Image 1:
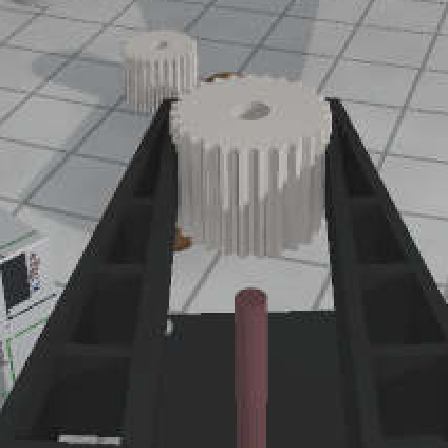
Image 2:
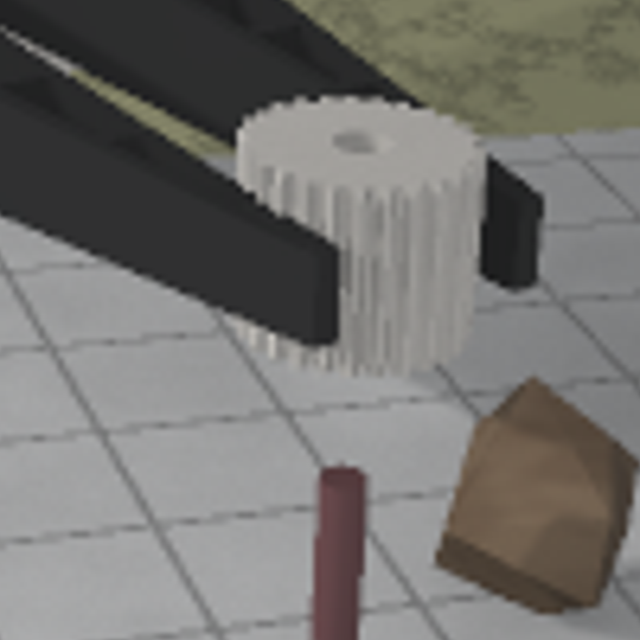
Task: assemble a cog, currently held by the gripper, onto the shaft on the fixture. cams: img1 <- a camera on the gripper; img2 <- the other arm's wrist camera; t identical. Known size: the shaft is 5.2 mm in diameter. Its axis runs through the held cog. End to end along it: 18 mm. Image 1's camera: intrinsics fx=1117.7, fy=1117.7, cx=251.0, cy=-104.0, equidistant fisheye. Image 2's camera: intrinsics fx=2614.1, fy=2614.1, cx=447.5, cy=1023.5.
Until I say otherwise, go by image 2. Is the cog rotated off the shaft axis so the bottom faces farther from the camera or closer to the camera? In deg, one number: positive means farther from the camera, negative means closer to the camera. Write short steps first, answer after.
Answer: If it were straight, the cog would be seen about 65° from end-on
It's seen about 65° from end-on
Its rear end leans 65 - 65 = 0°
Answer: 0
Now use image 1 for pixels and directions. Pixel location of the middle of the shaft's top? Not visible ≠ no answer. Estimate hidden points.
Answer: (251, 297)
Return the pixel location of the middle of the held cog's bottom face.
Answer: (250, 213)
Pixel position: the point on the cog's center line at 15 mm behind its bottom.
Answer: (250, 128)
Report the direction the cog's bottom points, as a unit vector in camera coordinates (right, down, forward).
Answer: [0.00, 0.95, 0.31]
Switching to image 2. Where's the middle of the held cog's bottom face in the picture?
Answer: (352, 324)
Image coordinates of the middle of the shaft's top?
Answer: (343, 477)
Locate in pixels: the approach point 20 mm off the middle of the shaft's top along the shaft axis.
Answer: (355, 289)
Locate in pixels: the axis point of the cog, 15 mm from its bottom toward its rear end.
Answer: (360, 173)
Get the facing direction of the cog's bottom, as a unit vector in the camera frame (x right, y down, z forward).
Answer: [-0.08, 0.77, 0.63]
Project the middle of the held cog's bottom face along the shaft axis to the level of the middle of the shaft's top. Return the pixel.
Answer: (343, 477)
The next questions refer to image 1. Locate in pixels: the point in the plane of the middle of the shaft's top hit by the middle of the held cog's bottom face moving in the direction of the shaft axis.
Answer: (251, 298)
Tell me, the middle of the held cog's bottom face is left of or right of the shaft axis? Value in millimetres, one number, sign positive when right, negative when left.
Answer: 0.0
